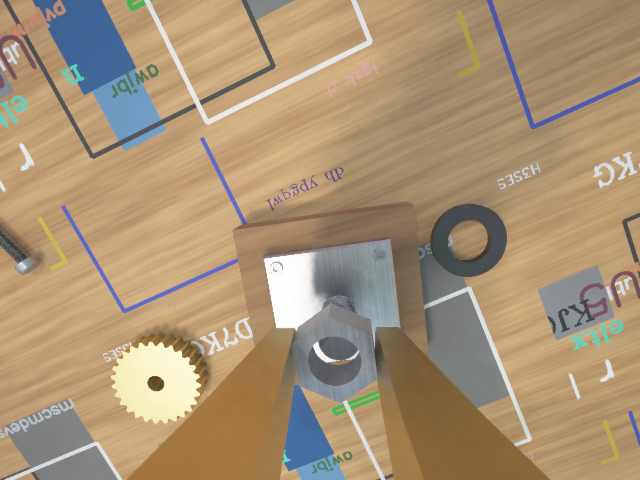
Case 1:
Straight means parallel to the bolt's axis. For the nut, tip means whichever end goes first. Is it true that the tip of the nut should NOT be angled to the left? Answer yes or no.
no
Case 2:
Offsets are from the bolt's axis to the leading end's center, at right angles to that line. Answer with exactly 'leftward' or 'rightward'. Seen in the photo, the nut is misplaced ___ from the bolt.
leftward
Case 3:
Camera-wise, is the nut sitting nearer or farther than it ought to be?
nearer
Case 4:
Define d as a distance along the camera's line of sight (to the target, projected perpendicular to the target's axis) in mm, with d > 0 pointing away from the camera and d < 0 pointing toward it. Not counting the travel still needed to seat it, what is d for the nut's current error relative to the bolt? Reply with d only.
-1.1
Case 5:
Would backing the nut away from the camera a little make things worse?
No
